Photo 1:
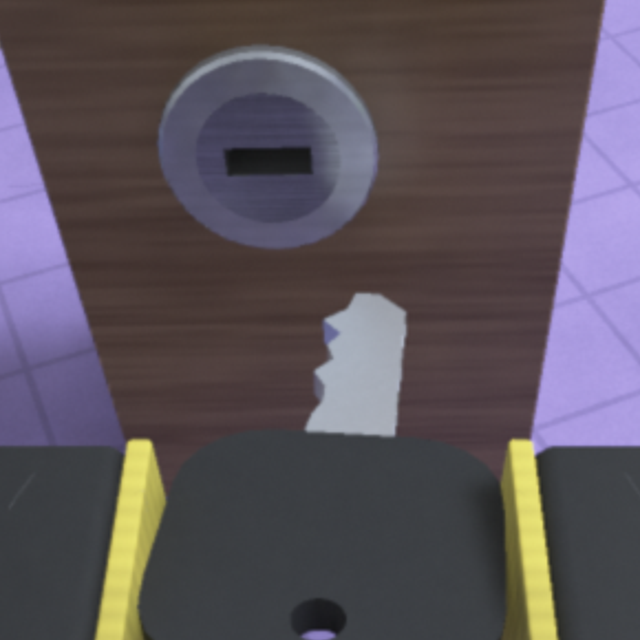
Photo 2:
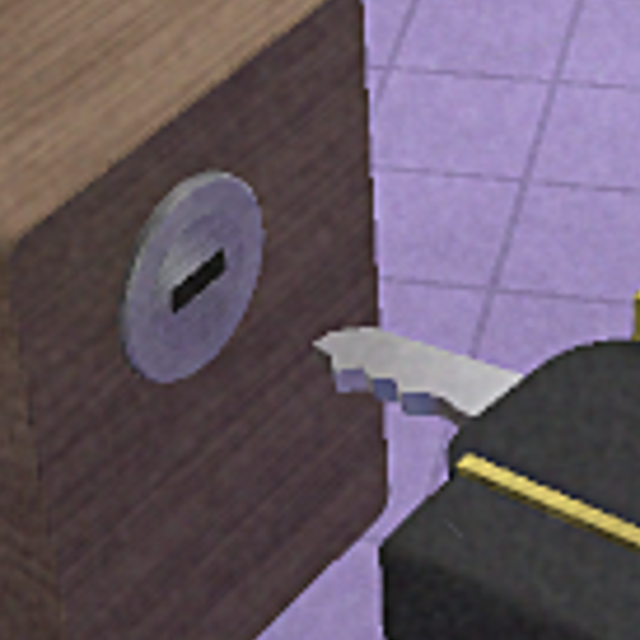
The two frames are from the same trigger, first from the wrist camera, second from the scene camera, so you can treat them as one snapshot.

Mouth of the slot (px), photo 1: (268, 161)
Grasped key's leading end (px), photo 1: (367, 305)
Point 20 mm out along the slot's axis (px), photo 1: (257, 304)
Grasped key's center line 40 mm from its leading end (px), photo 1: (325, 591)
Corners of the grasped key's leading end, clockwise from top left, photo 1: (356, 293), (379, 294), (379, 316), (356, 315)
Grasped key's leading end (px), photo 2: (323, 349)
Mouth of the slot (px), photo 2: (198, 281)
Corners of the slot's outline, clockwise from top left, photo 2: (168, 291), (223, 245), (226, 270), (171, 316)
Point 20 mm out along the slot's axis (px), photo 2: (369, 353)
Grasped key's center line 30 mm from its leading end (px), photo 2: (563, 428)
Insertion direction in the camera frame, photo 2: [-0.80, -0.36, 0.48]
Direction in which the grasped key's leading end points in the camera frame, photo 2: [-0.72, -0.26, 0.64]
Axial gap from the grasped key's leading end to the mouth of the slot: 7 mm
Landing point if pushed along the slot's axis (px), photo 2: (265, 324)
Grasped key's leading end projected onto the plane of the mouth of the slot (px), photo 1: (367, 258)

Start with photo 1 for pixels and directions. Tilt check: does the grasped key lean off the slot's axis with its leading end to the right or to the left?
Right

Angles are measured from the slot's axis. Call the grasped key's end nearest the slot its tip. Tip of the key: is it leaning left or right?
Right.

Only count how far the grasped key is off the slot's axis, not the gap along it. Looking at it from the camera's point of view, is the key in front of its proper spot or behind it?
behind

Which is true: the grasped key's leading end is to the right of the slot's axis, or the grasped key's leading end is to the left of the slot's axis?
Right

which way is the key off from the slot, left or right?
right

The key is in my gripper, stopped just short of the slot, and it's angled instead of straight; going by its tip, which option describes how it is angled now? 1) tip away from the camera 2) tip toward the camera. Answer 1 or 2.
1

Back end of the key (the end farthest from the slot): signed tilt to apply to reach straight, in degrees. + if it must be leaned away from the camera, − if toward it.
10°
